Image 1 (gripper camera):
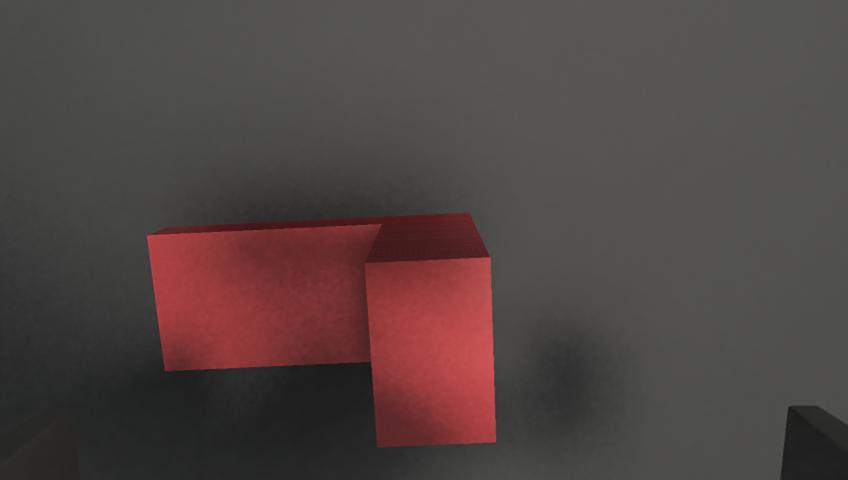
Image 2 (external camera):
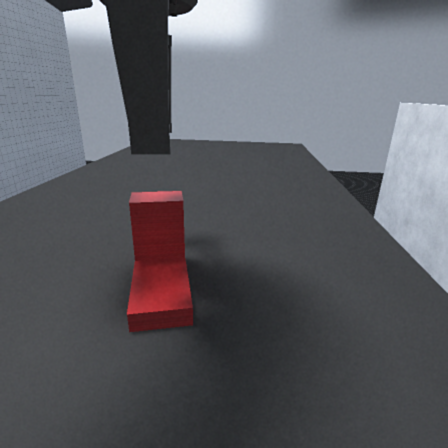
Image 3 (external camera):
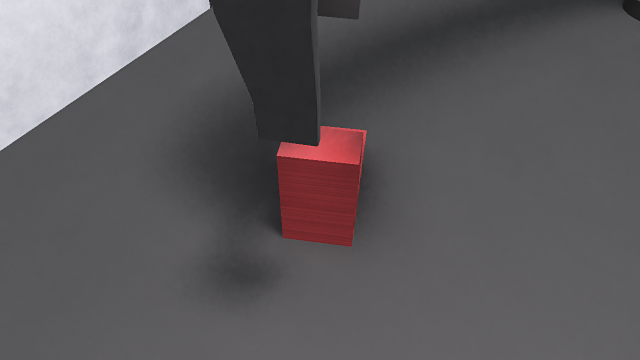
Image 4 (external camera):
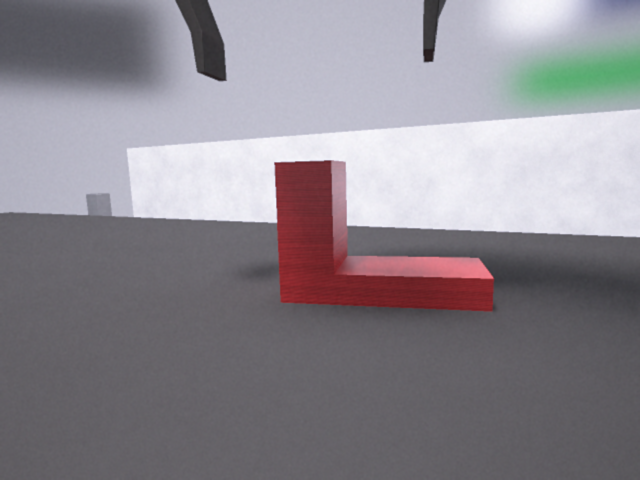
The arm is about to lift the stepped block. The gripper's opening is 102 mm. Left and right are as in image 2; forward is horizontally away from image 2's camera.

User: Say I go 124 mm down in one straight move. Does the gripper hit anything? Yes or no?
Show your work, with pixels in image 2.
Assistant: Path of the gripper's tip: (156, 140) to (164, 279)
Height above the table: 110 mm to -14 mm
After 96 mm, a finger hits the stepped block at (175, 287).
Answer: Yes
